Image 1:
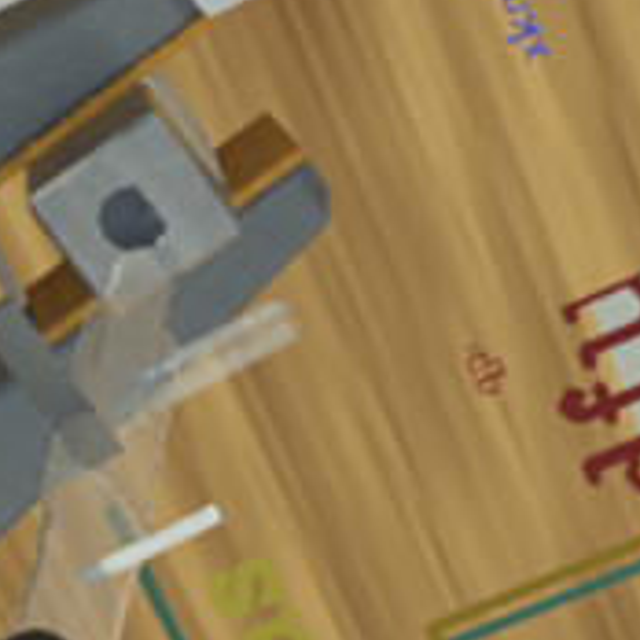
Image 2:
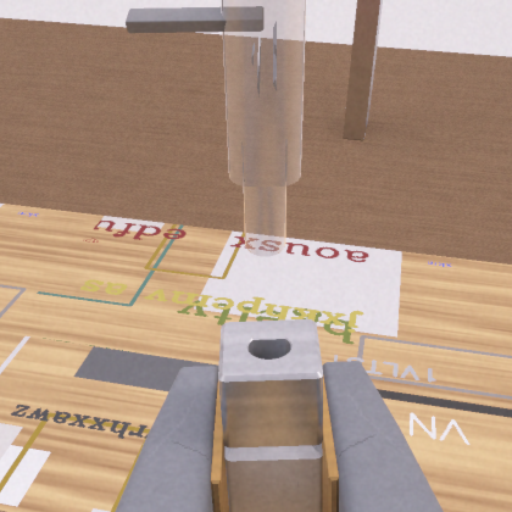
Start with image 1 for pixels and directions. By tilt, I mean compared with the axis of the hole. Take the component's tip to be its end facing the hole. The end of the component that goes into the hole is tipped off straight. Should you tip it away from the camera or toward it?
away
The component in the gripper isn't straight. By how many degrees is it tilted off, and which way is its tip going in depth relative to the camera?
6°, tip toward the camera
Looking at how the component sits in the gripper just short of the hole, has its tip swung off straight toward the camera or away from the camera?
Its tip has swung 6° toward the camera.
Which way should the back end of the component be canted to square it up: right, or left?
It should be canted right.
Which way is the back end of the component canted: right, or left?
It's canted left.
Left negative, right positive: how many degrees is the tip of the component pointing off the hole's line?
10°
